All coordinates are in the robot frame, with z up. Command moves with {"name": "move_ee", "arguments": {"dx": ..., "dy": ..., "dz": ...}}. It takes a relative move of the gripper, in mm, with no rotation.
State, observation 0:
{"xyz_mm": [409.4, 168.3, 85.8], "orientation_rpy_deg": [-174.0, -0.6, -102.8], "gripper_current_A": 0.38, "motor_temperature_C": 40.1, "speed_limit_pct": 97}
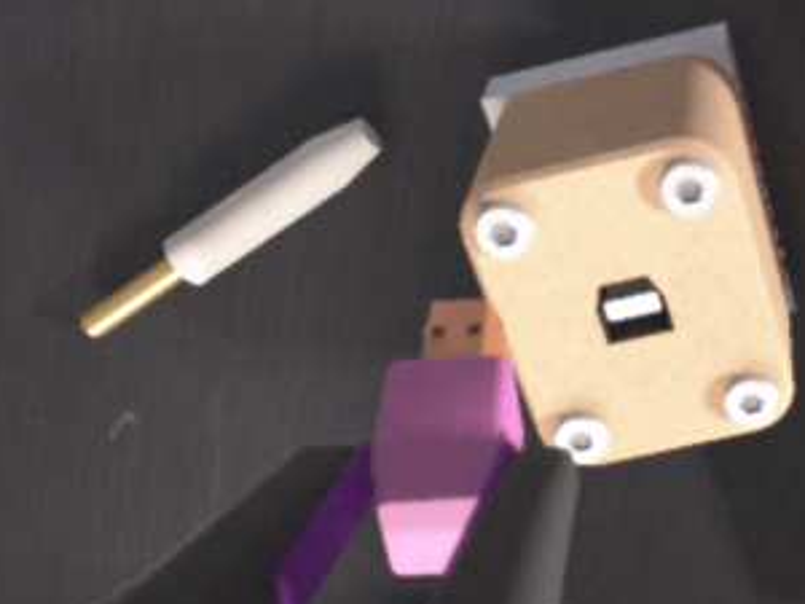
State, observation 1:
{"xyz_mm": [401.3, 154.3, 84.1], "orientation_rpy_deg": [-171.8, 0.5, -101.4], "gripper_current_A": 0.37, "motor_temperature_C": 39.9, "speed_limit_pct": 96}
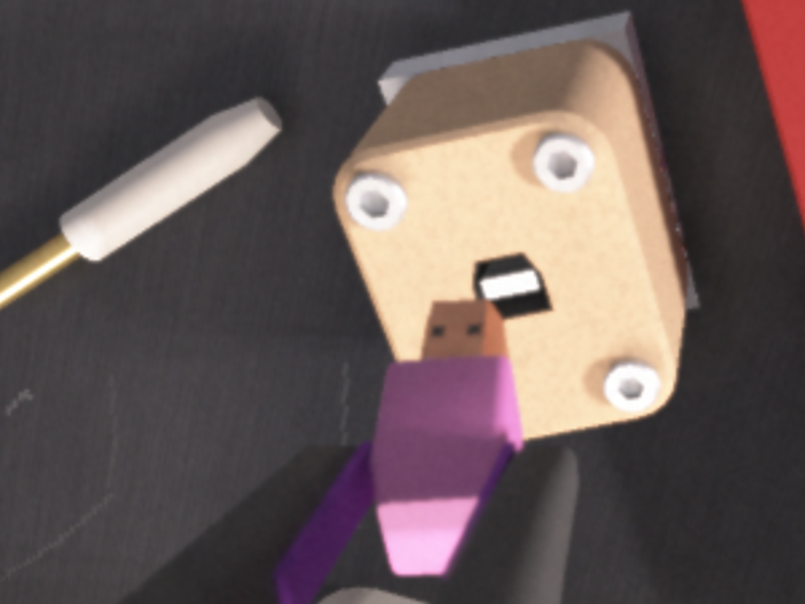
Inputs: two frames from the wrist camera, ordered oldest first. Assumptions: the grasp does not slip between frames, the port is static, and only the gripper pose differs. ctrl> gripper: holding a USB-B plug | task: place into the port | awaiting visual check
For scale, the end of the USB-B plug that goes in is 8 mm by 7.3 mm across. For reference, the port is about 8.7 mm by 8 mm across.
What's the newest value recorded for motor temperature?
39.9 C
